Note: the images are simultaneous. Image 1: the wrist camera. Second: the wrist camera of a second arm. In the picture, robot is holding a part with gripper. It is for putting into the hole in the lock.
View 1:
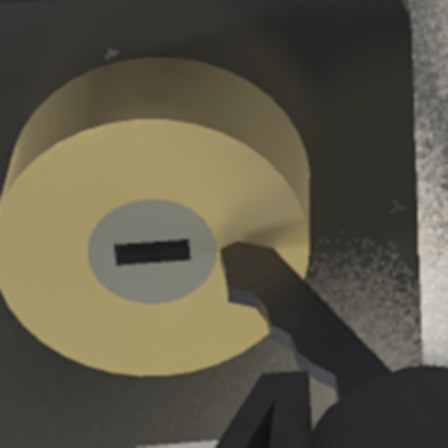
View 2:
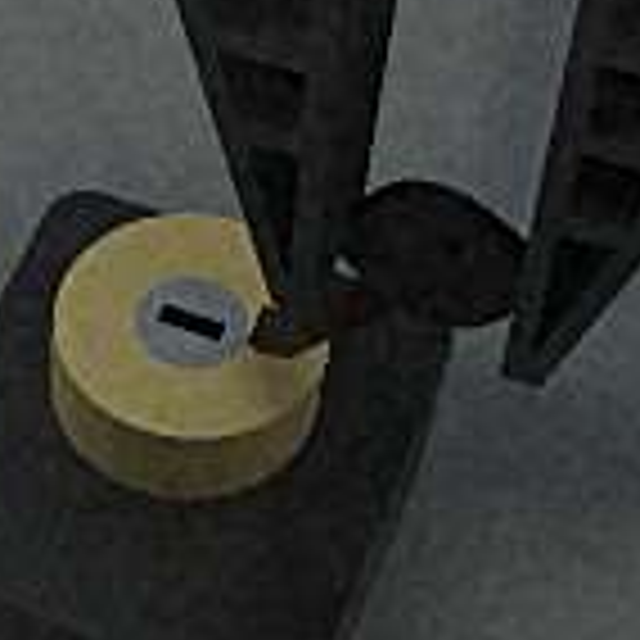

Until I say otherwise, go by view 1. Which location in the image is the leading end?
(229, 251)
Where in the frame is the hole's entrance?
(152, 252)
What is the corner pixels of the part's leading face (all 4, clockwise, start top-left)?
(219, 248), (237, 240), (238, 255), (220, 263)
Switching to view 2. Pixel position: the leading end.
(255, 341)
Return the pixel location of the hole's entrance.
(191, 322)
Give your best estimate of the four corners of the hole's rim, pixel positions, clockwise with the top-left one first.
(165, 303), (226, 324), (218, 342), (156, 320)
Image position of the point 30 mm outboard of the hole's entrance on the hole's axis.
(212, 142)
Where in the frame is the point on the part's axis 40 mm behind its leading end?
(480, 236)
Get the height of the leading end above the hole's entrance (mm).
0.8 mm
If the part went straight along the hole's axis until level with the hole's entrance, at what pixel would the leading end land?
(254, 345)
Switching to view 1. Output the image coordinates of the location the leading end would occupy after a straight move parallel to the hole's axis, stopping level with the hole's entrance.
(229, 247)
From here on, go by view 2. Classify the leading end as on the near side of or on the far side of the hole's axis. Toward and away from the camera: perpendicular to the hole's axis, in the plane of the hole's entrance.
Near side
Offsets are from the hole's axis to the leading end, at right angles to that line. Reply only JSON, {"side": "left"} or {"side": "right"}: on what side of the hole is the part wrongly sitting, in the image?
{"side": "right"}
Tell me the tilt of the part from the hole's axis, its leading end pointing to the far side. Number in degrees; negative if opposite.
+15
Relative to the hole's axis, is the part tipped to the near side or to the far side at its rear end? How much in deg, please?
Near side, 15°
